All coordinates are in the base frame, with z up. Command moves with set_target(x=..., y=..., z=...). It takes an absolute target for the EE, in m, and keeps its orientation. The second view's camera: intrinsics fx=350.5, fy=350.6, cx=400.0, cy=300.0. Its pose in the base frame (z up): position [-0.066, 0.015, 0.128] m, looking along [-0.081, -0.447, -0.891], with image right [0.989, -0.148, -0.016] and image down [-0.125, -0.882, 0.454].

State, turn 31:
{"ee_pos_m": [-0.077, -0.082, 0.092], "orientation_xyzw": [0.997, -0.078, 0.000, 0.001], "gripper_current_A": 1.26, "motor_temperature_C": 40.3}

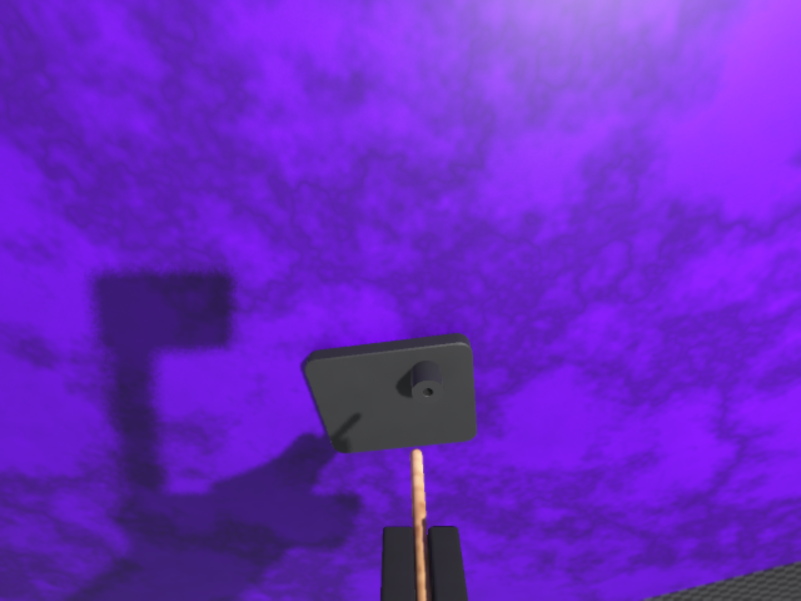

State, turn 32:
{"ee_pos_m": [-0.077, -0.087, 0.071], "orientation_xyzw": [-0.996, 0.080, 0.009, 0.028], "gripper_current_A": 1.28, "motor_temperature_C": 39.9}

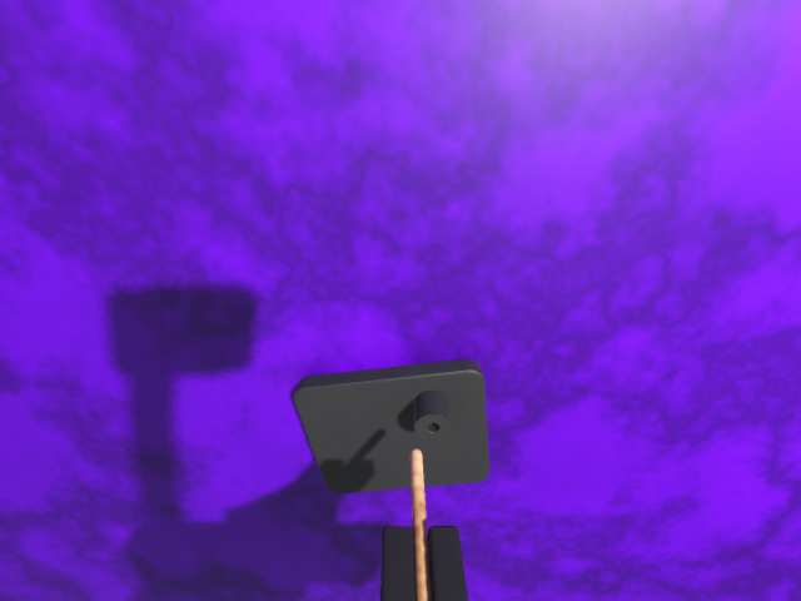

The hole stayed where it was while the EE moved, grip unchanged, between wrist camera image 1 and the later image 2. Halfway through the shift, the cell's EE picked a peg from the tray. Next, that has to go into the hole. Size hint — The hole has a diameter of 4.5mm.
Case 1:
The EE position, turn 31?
[-0.077, -0.082, 0.092]

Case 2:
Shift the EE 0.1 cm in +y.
set_target(x=-0.077, y=-0.086, z=0.071)
